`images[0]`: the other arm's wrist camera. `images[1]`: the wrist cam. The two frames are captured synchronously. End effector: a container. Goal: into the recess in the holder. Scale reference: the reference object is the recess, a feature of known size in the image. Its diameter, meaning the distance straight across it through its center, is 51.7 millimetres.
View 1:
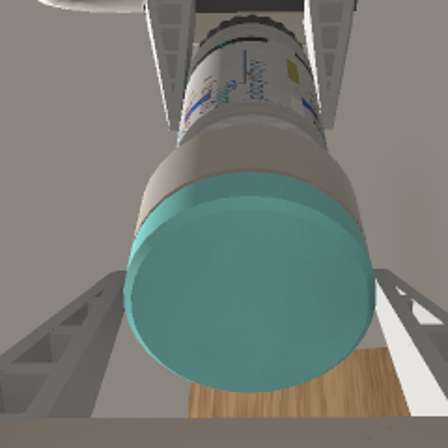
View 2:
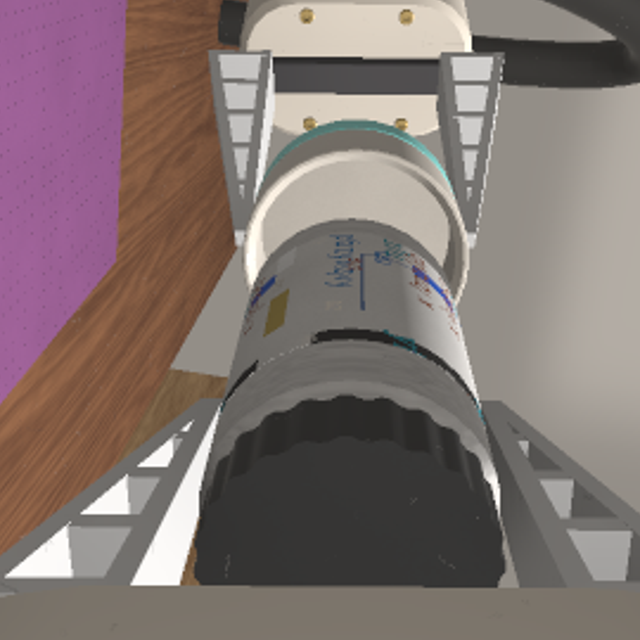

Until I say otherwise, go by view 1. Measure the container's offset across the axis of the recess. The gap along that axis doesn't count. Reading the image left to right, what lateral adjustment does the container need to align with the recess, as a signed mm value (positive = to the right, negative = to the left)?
-0.9 mm
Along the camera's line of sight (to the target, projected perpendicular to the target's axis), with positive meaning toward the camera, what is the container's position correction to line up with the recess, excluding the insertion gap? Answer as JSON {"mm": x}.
{"mm": 4.4}
